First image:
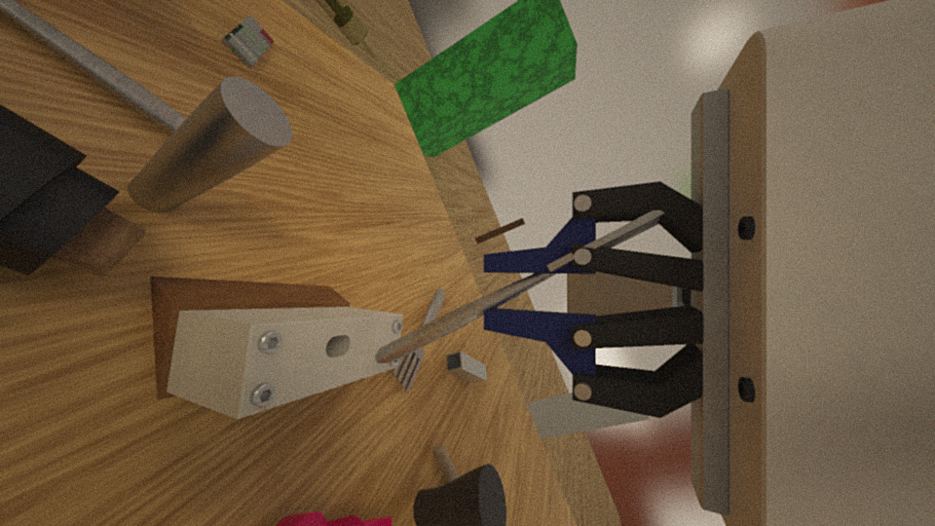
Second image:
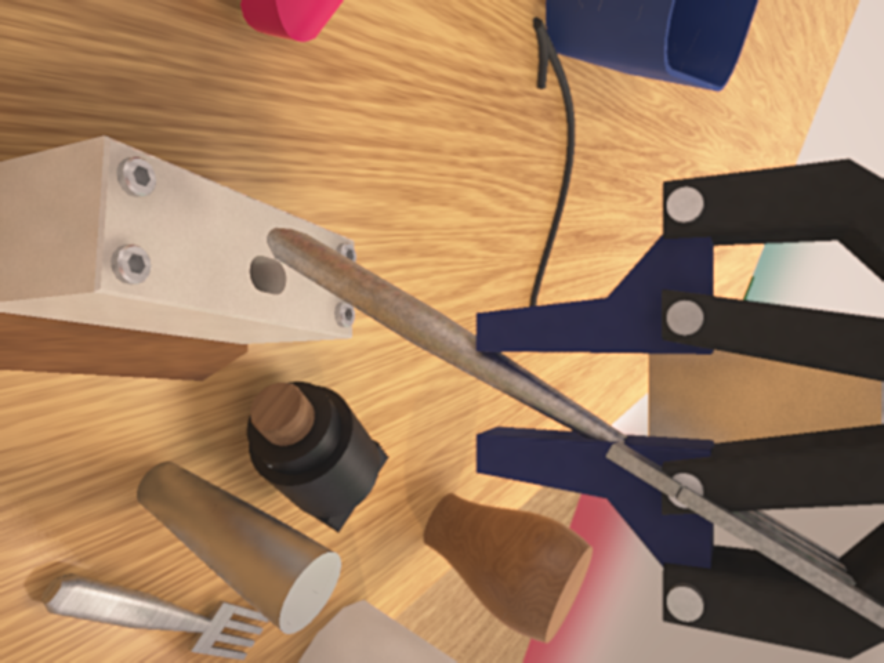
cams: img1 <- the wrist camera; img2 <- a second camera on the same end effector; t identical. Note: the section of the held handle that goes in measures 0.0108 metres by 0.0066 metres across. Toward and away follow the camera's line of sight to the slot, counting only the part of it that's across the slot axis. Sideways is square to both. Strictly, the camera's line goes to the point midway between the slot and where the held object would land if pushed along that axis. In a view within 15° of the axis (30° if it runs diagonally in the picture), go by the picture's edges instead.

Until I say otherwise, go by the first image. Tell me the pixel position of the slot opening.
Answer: (338, 345)

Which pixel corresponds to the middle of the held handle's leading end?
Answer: (380, 357)

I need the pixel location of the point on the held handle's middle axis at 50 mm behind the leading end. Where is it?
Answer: (487, 303)

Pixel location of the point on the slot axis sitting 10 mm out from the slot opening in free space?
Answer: (359, 350)

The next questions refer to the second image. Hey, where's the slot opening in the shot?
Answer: (268, 275)

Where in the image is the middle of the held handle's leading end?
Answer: (278, 238)

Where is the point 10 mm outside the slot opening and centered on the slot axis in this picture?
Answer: (306, 271)

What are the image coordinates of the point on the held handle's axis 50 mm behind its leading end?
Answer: (485, 363)

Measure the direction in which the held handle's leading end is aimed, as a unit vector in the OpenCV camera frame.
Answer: [-0.78, -0.47, 0.41]

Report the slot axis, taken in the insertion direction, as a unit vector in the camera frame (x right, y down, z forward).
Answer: [-0.90, 0.05, 0.43]

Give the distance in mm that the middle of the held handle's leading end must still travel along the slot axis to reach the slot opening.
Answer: 11 mm

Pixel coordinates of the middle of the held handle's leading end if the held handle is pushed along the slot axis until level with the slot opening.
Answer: (233, 244)

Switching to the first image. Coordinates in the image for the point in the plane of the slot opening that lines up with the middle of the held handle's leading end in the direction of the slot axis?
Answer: (357, 353)

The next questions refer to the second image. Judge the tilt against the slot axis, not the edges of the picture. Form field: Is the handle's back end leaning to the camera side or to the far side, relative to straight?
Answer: The back end leans 8° to the camera side.

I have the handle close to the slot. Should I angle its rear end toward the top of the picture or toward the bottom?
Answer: Top

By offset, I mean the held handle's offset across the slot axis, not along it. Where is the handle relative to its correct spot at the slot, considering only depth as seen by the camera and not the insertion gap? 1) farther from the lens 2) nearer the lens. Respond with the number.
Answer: 2

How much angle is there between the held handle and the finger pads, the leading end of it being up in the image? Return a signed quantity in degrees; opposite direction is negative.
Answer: 28

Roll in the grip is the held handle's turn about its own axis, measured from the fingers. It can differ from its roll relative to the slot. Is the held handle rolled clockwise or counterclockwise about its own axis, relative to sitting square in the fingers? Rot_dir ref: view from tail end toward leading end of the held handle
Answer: clockwise

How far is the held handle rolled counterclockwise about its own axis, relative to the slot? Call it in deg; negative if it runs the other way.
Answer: 2

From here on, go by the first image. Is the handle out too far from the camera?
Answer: Yes

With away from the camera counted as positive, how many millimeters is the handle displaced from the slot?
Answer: 12 mm

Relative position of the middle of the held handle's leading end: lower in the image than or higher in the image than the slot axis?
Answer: lower

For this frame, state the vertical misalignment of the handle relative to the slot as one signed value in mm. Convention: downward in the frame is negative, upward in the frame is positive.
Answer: -1 mm
